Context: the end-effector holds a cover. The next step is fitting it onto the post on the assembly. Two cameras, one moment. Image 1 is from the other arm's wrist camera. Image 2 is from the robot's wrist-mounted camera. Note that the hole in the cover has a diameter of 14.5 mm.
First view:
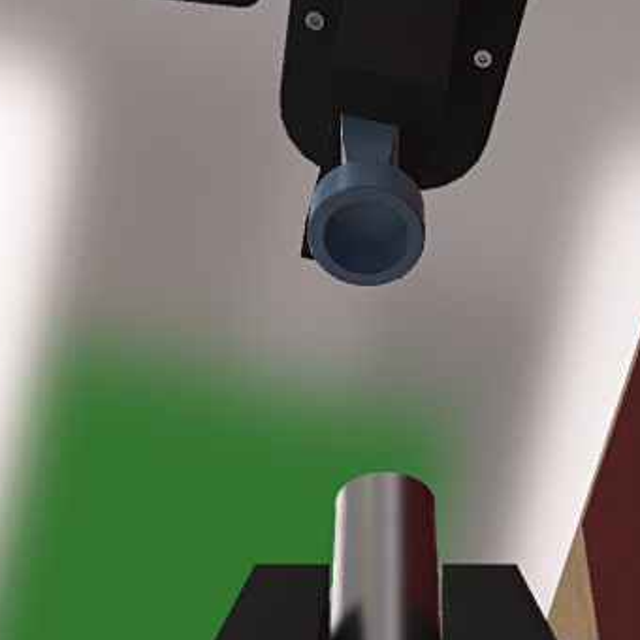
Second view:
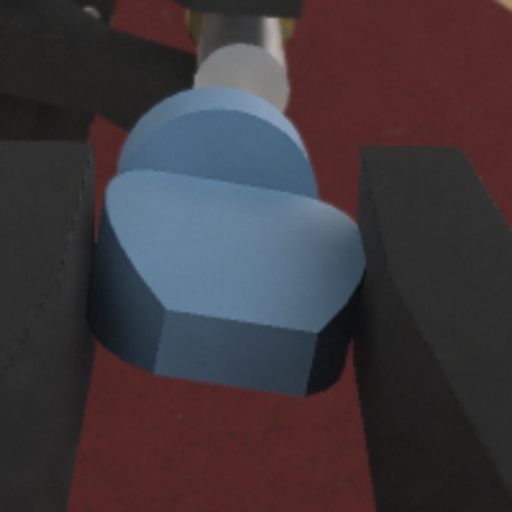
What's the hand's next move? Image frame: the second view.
Tilt the cover's rear end 3° to the left, pivoting on its leading end. Move the cover 3 mm to the right and 4 mm toward the bottom of the picture. Then guide it straight on.
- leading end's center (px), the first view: (366, 238)
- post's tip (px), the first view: (385, 504)
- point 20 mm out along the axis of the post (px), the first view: (385, 400)
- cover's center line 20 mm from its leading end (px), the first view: (369, 178)
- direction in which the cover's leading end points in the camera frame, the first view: [-0.02, 0.69, -0.73]
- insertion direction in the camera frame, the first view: [0.00, 0.73, -0.68]
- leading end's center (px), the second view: (213, 178)
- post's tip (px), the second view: (241, 90)
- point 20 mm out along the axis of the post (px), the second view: (241, 127)
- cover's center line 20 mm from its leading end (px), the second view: (222, 252)
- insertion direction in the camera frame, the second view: [0.00, -0.16, 0.99]
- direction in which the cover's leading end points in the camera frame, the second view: [-0.06, -0.19, 0.98]
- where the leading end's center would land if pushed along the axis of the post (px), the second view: (219, 63)
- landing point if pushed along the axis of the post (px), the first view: (360, 486)
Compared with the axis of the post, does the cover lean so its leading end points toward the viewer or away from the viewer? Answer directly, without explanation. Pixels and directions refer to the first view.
toward
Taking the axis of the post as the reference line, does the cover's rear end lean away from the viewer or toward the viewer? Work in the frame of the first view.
away
